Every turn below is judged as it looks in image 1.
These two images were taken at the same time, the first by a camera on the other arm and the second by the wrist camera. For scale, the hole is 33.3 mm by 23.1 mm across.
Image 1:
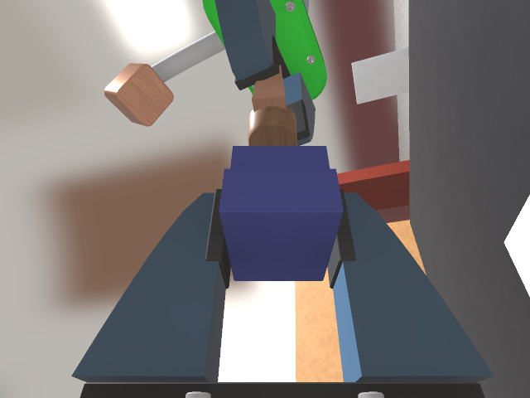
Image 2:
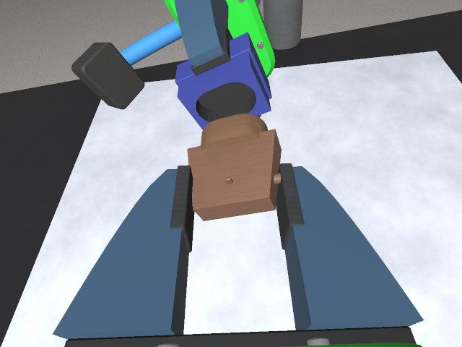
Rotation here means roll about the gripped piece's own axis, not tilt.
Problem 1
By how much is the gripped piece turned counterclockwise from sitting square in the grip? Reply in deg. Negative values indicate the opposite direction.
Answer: -18.8

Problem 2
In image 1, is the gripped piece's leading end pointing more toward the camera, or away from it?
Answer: Toward

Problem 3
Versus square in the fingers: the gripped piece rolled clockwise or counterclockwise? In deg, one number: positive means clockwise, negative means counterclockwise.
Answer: 18.8
